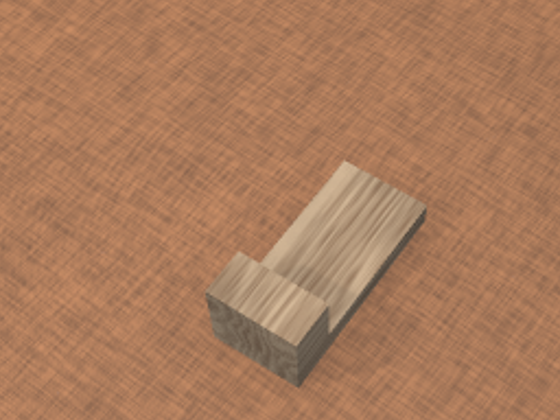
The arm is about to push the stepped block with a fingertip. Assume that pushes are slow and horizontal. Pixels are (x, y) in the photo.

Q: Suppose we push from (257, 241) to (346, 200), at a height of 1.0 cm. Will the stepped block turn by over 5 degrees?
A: Yes.
